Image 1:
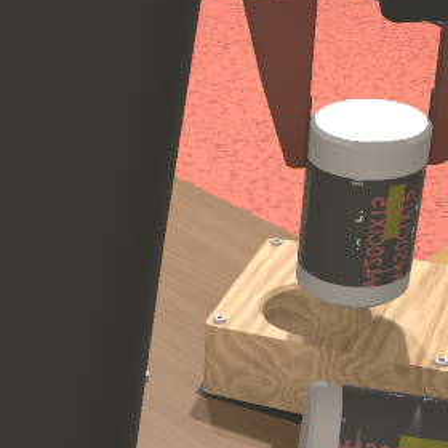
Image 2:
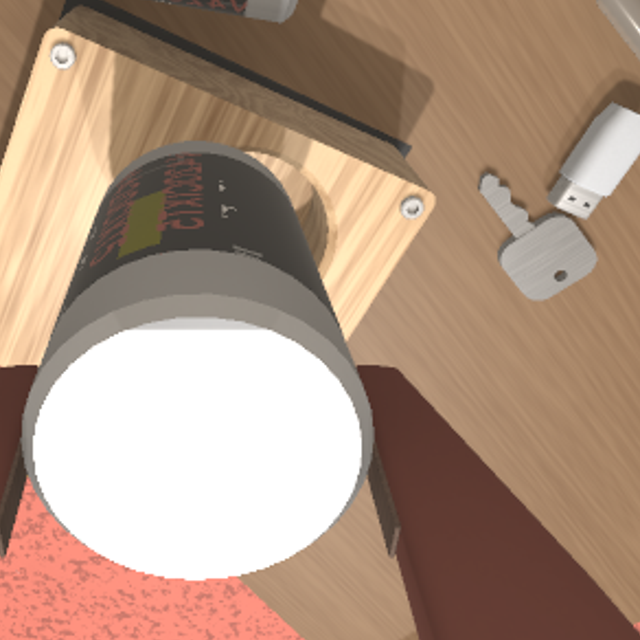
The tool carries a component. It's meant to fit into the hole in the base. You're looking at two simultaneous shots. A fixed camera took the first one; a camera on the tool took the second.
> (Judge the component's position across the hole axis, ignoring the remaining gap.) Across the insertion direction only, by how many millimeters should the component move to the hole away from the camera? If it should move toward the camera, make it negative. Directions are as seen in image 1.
+7.6 mm
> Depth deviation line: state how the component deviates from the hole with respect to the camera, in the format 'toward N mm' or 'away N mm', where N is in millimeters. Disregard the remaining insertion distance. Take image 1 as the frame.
toward 7.6 mm
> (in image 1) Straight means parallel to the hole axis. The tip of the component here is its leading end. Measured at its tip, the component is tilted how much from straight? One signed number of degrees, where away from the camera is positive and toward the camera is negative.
+3.5°
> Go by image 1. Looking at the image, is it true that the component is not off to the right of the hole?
No
